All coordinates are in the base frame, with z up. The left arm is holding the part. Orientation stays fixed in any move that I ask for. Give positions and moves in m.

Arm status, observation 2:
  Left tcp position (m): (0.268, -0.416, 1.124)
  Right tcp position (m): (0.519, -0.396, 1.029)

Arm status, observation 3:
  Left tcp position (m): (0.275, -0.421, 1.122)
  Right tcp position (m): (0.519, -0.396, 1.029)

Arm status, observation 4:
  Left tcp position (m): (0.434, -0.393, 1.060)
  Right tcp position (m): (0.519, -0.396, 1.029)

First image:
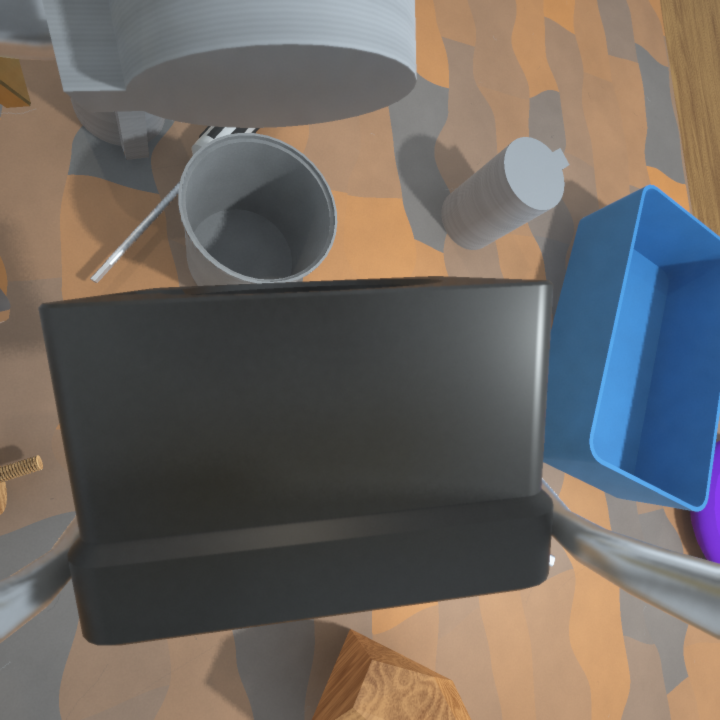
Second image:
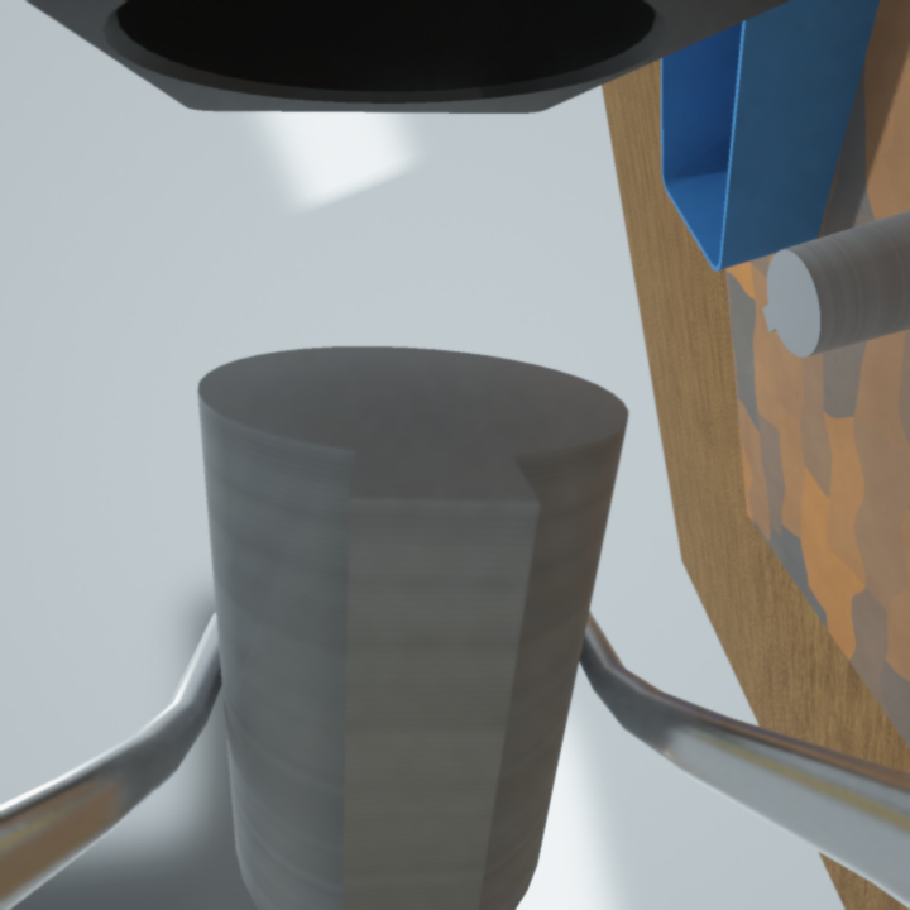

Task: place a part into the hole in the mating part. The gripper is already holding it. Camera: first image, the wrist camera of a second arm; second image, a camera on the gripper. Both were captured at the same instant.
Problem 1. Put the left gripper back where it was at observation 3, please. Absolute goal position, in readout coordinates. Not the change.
(0.275, -0.421, 1.122)
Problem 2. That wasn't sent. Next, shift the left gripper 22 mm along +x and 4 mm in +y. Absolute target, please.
(0.456, -0.389, 1.060)
